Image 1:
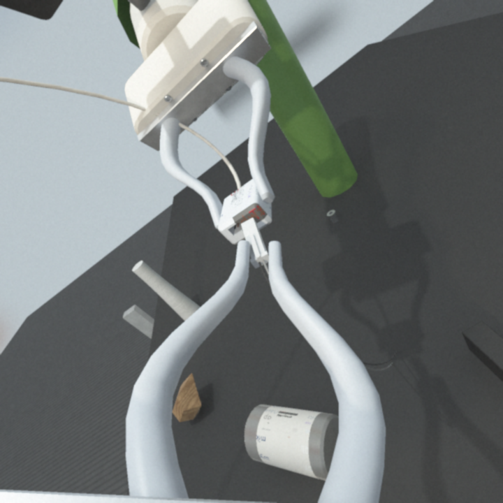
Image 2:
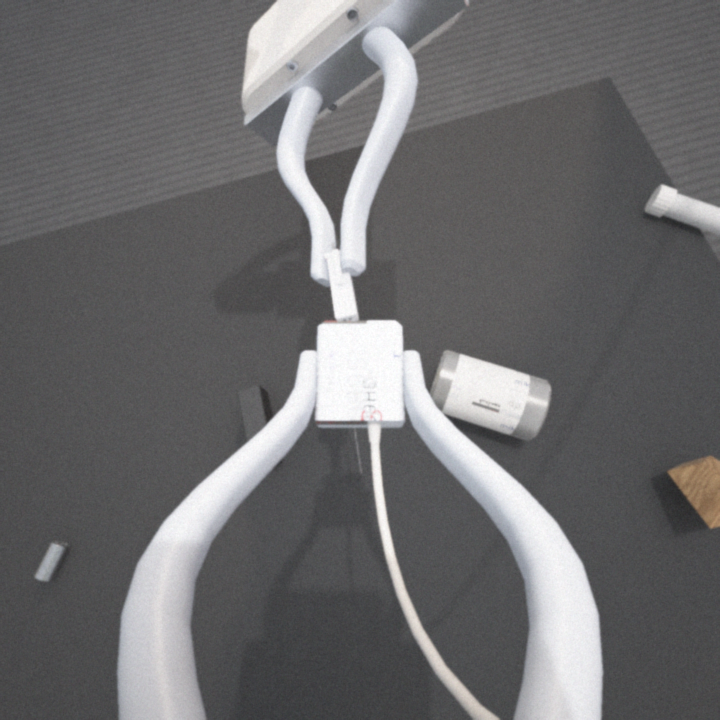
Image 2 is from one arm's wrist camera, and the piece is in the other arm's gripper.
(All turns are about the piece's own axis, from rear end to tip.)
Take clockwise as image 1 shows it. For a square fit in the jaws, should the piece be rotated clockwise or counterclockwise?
clockwise
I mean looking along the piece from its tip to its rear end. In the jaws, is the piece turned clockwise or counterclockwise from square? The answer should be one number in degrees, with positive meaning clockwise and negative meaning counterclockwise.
27
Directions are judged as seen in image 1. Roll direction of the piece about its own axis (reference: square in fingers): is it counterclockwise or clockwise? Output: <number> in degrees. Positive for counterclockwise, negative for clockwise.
27
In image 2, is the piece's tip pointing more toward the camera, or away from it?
toward
